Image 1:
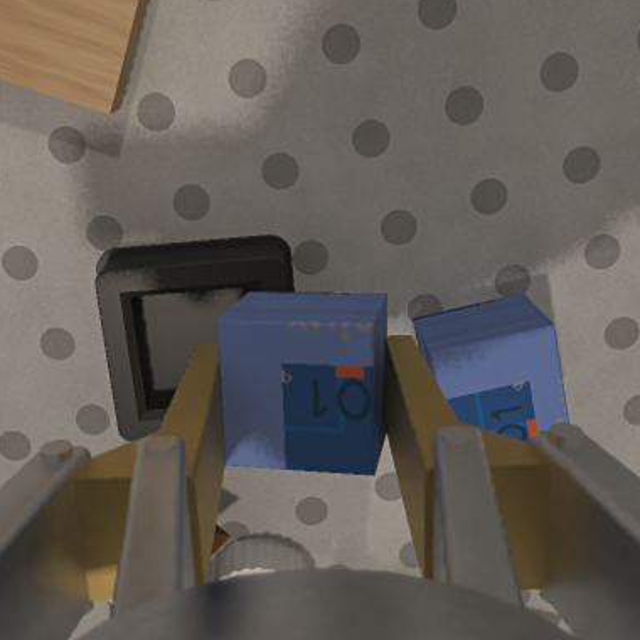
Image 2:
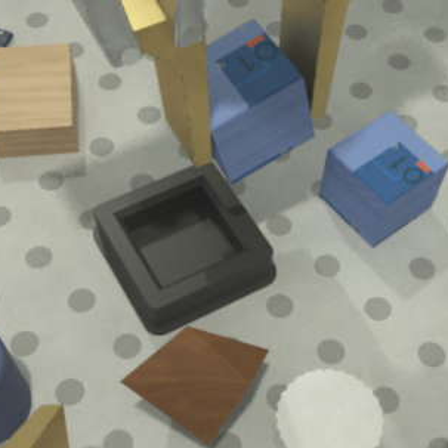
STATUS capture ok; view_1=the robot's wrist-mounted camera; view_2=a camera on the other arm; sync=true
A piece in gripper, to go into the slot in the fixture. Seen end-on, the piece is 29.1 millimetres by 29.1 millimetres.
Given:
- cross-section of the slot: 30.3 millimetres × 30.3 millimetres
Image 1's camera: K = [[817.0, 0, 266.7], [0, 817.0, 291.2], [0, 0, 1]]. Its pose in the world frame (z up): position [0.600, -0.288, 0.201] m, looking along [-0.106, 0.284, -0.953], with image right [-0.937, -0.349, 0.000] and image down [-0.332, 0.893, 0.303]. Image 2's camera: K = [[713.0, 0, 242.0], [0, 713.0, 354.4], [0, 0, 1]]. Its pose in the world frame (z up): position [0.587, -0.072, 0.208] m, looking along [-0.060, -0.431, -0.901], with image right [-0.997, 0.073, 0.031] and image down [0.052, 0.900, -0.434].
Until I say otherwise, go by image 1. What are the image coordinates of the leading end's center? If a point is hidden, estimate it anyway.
(319, 358)

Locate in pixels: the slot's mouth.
(198, 353)

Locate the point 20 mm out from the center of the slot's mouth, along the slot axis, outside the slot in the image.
(191, 386)

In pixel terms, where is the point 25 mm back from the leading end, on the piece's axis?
(294, 398)

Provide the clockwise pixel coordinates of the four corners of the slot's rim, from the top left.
(128, 299), (254, 289), (265, 404), (145, 413)

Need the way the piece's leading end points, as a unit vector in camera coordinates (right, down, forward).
[0.24, -0.22, 0.95]

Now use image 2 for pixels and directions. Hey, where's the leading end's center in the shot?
(251, 131)

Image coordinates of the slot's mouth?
(182, 230)

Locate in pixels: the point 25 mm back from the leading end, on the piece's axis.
(232, 71)

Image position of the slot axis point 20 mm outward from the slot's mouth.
(179, 191)

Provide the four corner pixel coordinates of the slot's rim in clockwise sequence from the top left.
(120, 215), (201, 180), (245, 245), (162, 284)

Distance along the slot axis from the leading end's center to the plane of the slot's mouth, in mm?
24.9 mm

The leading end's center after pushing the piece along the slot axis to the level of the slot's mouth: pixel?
(248, 184)

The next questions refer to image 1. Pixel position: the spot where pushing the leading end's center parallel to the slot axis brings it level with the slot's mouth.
(313, 319)

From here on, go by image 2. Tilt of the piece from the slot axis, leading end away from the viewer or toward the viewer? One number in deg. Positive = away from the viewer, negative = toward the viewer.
1.5

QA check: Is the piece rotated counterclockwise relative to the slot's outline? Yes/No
No

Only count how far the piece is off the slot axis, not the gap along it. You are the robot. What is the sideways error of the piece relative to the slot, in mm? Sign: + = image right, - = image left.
+22.1 mm

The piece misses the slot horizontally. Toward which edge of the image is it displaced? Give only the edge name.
right

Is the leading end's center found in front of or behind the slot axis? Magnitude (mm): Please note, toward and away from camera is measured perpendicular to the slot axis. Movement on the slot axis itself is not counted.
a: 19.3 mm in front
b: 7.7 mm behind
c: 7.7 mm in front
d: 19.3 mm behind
d

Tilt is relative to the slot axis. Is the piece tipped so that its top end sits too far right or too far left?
left

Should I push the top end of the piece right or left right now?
Right

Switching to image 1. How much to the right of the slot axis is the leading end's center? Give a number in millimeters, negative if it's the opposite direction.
27.6
